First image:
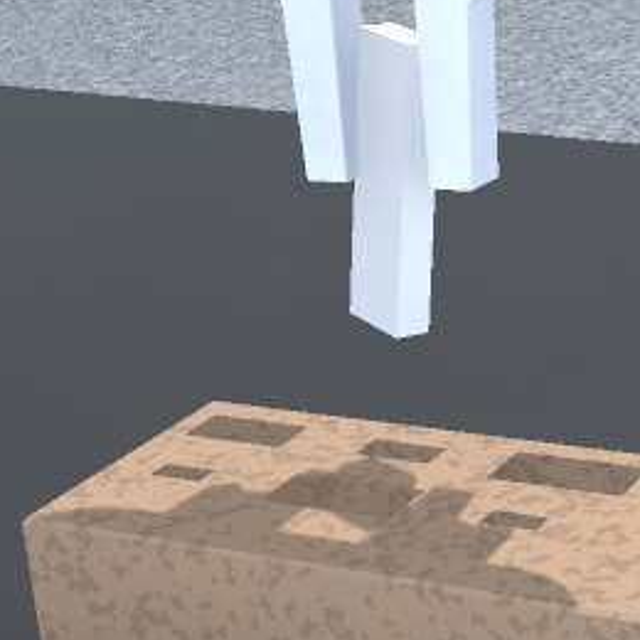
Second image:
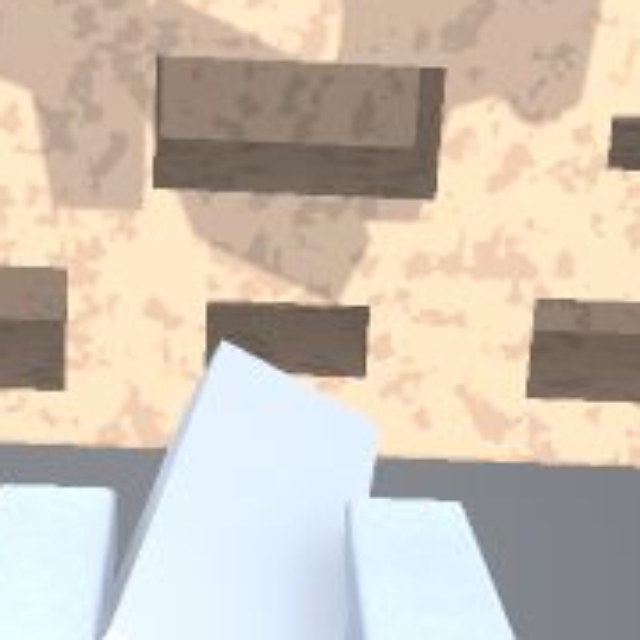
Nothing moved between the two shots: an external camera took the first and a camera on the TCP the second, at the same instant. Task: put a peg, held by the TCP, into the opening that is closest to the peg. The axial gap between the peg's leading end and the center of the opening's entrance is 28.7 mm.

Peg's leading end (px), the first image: (388, 322)
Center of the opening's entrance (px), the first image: (401, 451)
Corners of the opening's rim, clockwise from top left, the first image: (354, 454), (375, 439), (447, 448), (427, 463)
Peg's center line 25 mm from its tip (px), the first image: (393, 203)
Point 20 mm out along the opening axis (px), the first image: (391, 360)
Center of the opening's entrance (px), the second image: (286, 339)
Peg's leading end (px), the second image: (283, 414)
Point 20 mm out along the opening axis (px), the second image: (292, 397)
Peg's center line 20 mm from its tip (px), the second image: (259, 499)
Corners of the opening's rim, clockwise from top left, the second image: (207, 299), (370, 306), (365, 378), (204, 371)
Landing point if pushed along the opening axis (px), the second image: (276, 328)
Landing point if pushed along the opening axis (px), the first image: (403, 453)
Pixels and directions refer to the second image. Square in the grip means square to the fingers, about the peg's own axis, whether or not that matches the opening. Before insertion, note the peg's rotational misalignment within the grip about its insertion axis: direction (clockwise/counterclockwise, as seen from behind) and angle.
Clockwise, 25°
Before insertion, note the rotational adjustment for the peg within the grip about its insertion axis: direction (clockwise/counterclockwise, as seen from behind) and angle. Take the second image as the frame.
Counterclockwise, 25°
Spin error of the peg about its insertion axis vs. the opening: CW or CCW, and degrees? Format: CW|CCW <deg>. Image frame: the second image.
CW 25
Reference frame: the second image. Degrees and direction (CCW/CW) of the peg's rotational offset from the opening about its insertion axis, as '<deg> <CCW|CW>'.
25 CW
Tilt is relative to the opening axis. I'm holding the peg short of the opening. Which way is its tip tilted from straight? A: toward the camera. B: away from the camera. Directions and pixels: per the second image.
A
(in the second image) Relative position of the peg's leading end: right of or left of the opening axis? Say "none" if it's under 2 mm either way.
none
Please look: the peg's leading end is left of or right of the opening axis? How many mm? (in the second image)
1.0 mm left
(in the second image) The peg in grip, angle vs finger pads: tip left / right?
Right
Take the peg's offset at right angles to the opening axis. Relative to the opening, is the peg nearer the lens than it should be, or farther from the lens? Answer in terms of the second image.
Nearer
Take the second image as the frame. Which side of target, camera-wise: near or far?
Near.
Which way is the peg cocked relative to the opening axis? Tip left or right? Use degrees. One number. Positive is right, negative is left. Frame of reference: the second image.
8
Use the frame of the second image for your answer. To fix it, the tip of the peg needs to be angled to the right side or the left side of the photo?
It needs to be angled to the left side.
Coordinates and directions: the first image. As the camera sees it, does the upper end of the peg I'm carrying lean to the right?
Yes
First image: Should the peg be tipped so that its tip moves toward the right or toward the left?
Its tip should move toward the right.
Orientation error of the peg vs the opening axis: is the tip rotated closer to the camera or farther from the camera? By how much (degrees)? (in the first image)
1° farther
